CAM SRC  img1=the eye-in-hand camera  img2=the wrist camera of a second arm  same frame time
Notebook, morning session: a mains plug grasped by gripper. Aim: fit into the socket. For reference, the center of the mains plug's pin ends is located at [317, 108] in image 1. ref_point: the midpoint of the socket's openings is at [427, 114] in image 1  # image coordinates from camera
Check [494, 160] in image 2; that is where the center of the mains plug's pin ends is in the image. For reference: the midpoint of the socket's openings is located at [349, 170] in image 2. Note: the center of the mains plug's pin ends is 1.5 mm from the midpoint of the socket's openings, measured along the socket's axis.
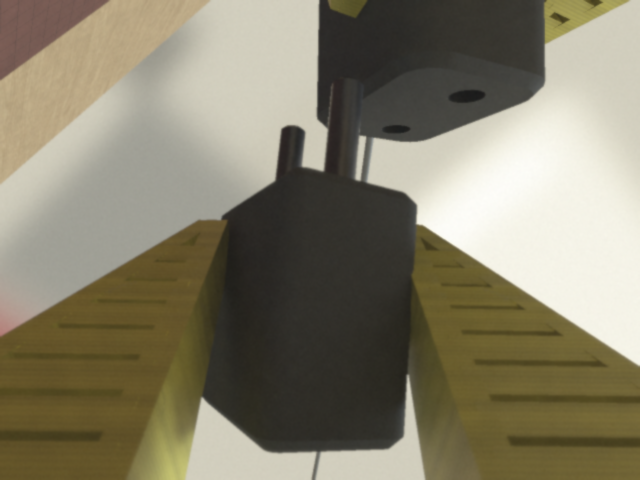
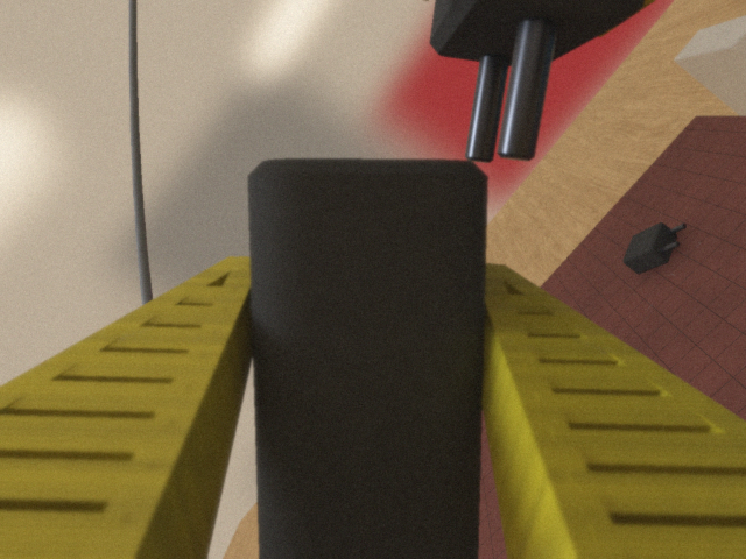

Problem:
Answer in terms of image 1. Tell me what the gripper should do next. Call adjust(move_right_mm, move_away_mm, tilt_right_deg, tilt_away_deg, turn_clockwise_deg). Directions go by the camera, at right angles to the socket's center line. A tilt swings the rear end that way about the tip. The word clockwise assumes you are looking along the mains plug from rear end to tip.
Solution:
adjust(17.8, 8.6, 4, 8, -2)

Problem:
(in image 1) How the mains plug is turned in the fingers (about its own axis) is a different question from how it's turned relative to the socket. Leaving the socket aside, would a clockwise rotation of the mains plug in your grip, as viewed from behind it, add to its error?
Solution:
Yes

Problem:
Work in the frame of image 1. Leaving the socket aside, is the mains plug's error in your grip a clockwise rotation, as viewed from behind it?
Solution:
Yes

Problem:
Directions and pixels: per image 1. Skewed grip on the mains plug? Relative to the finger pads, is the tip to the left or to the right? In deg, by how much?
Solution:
5° right

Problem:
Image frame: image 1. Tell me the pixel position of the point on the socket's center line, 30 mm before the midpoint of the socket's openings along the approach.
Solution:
[426, 291]

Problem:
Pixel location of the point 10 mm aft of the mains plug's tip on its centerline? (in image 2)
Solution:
[507, 83]

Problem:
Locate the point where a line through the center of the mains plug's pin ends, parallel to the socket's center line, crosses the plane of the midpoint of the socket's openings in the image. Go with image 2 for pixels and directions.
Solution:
[493, 172]

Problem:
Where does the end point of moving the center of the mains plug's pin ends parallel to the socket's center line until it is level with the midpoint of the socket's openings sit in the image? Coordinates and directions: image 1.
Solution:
[317, 99]
